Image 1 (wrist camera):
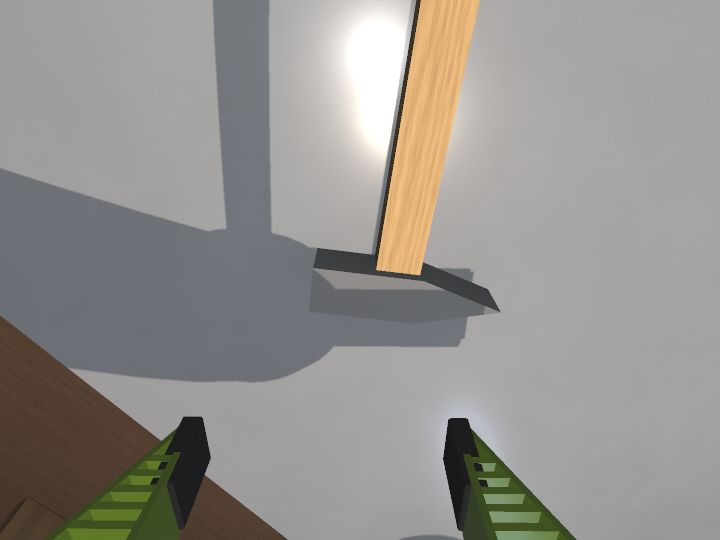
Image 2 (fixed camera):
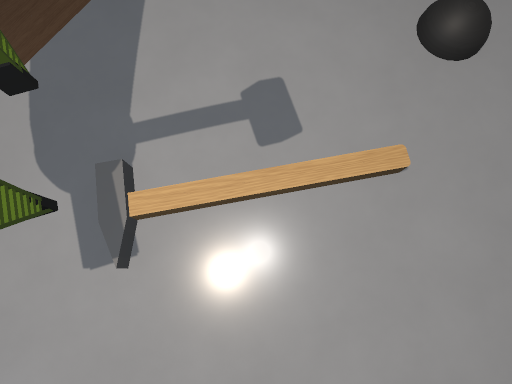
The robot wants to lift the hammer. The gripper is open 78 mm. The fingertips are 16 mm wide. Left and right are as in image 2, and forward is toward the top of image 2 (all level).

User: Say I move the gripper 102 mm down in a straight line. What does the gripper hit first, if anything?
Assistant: The hammer
